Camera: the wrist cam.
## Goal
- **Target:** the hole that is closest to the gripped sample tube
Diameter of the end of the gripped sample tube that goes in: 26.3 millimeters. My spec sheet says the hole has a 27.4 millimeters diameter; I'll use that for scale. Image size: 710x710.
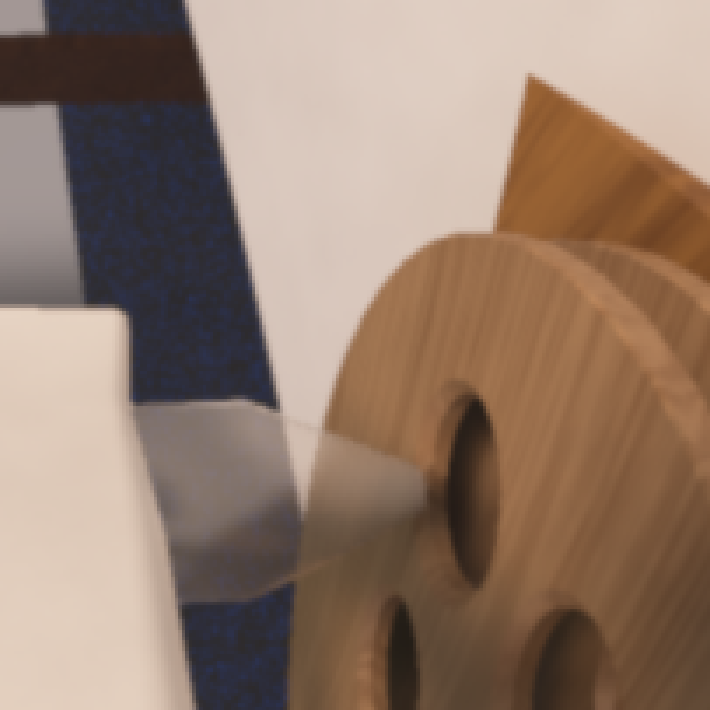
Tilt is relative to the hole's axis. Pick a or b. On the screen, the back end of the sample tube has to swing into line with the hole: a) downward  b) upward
b
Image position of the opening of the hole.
(452, 493)
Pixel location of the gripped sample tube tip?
(417, 489)
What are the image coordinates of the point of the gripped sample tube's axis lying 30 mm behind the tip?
(200, 502)
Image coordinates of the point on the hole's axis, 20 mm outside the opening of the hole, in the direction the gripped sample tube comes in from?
(312, 493)
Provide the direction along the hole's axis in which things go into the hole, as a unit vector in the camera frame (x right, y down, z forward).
[1.00, 0.02, 0.04]
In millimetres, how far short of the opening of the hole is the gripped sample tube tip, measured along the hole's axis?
5 mm
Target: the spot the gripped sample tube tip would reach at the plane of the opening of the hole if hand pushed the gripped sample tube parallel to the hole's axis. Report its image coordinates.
(448, 489)
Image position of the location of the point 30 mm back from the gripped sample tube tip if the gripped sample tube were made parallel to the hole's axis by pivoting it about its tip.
(201, 488)
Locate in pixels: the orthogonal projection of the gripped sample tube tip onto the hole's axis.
(420, 493)
